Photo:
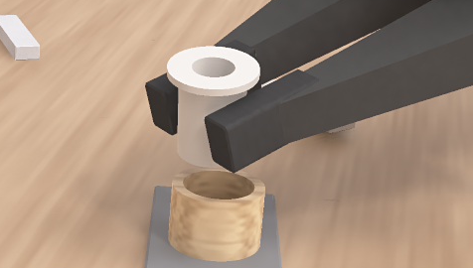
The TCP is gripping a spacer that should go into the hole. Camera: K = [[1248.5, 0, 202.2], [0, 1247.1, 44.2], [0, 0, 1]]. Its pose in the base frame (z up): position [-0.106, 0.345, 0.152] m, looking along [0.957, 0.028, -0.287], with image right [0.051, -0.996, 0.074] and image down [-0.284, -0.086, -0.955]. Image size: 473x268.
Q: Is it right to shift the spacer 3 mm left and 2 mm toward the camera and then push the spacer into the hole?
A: No. That move goes the wrong way. Swing the spacer's upper end 2° right and 10° away from the camera, pivoting on its leading end. Move the spacer 3 mm right and 2 mm toward the camera. Then guide it straight in.

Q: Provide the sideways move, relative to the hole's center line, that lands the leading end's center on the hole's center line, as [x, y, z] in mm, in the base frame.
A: [-1.9, -3.1, 0.0]

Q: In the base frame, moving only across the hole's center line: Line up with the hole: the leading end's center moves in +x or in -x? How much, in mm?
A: -x, 2 mm

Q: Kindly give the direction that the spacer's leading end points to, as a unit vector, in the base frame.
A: [0.17, -0.04, -0.98]

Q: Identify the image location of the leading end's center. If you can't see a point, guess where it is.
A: (210, 149)

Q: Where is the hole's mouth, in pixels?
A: (218, 184)

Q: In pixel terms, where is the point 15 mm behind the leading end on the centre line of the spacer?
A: (212, 101)

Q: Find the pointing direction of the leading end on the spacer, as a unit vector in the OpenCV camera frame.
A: [-0.03, 0.89, 0.45]

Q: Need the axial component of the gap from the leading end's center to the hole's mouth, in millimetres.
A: 9 mm

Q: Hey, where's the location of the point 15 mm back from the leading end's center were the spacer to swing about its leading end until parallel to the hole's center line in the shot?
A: (214, 97)

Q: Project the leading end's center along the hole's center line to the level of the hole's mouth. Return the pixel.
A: (207, 180)
